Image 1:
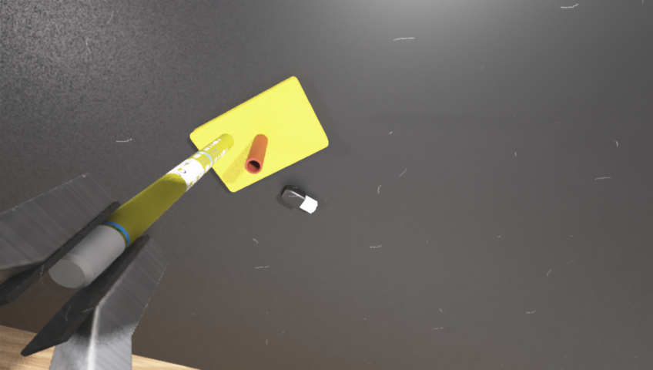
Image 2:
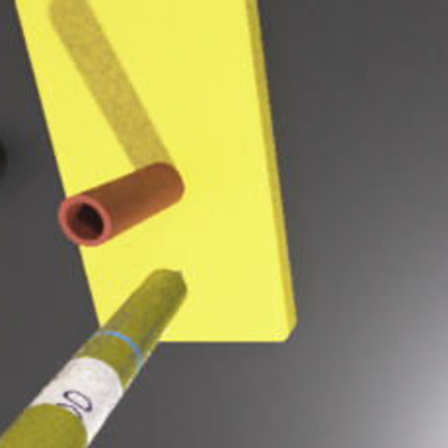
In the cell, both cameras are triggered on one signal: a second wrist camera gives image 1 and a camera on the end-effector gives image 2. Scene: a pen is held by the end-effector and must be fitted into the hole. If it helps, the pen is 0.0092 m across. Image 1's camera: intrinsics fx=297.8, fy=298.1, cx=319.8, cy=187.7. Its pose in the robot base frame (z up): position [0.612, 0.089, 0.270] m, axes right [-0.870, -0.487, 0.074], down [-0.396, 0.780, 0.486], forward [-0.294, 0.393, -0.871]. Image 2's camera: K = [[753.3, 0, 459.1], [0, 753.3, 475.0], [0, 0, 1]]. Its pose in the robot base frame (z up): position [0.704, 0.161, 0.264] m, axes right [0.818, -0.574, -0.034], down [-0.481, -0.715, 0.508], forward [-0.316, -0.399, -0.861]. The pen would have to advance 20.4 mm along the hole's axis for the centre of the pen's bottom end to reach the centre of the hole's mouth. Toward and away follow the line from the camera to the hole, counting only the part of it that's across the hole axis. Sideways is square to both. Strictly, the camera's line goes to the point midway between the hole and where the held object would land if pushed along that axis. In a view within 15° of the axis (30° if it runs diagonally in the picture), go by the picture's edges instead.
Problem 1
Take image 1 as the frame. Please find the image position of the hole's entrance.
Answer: (253, 166)

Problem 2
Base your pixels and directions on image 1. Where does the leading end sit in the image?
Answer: (232, 135)

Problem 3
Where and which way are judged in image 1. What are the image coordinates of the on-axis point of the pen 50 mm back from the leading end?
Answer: (205, 158)

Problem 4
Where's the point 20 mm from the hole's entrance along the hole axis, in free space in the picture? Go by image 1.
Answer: (250, 178)

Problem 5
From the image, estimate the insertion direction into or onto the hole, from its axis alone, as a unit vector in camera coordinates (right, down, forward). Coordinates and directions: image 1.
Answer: [-0.07, -0.49, 0.87]

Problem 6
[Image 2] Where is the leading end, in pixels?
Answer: (180, 271)

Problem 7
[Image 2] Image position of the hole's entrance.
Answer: (84, 221)

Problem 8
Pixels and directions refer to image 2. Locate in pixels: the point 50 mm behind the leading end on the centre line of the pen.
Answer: (120, 348)

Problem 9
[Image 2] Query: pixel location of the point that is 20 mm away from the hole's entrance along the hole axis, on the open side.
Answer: (45, 240)

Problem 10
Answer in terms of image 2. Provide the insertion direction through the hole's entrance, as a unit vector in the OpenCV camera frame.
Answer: [0.03, -0.51, 0.86]

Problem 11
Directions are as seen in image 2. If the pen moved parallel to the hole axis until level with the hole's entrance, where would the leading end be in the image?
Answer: (208, 249)

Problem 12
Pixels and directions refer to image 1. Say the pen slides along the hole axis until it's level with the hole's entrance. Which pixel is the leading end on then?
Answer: (238, 125)

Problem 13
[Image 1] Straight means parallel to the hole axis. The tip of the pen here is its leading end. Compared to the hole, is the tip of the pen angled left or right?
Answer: Right.

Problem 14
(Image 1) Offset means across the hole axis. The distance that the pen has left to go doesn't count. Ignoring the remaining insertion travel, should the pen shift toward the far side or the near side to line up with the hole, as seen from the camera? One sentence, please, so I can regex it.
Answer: It should shift toward the far side.

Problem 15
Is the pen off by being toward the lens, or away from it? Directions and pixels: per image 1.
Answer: Toward the lens, 24.3 mm.

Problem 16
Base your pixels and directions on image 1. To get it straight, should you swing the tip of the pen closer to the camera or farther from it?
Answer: closer

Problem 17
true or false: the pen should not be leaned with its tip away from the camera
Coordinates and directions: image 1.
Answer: true

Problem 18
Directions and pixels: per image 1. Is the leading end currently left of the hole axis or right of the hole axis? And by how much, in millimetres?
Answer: left, 19.8 mm

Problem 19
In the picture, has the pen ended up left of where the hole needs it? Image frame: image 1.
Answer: Yes

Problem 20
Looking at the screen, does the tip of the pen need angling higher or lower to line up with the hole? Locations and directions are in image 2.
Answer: Lower

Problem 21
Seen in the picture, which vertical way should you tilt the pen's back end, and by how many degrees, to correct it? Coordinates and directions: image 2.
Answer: Up, 4°
